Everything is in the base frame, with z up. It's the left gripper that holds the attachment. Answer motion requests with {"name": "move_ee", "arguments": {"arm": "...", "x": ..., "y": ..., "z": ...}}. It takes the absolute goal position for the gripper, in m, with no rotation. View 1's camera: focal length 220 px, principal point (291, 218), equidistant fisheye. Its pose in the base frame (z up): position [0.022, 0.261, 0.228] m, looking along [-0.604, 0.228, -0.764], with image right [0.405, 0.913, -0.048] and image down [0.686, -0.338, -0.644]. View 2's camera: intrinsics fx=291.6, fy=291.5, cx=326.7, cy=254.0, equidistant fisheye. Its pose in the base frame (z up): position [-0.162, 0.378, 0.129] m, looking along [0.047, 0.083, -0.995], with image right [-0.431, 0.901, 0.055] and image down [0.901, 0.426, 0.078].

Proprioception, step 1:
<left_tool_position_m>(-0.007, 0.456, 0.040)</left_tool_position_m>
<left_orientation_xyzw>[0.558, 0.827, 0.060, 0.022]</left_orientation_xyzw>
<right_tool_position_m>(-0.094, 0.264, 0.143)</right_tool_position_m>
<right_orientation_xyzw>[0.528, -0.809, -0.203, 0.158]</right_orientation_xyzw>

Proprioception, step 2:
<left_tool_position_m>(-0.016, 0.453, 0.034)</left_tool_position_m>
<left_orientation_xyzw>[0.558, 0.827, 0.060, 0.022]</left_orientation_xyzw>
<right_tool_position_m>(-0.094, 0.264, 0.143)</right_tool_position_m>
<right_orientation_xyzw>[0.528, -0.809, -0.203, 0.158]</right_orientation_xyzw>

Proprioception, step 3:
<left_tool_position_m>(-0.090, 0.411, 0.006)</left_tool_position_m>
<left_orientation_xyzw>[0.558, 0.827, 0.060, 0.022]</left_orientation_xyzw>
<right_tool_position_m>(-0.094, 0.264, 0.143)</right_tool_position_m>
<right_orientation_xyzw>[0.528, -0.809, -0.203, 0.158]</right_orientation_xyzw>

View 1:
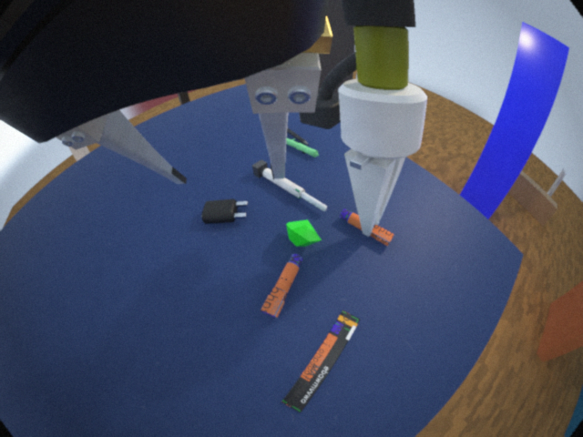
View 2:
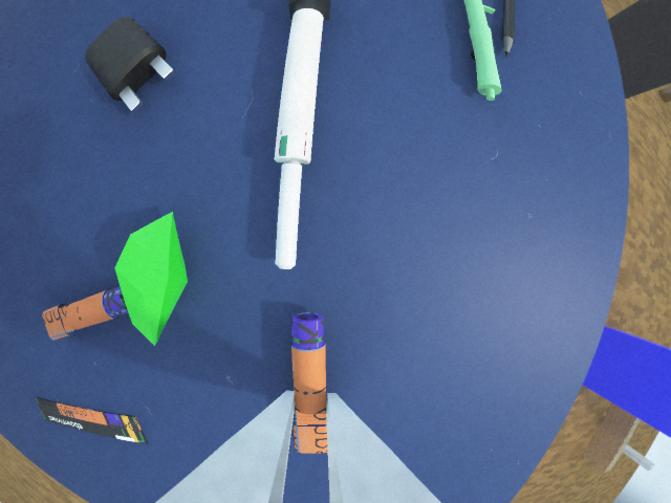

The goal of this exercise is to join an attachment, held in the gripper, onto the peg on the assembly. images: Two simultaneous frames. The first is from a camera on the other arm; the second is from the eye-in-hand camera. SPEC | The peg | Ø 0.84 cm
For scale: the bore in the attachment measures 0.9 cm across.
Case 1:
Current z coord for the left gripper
0.006
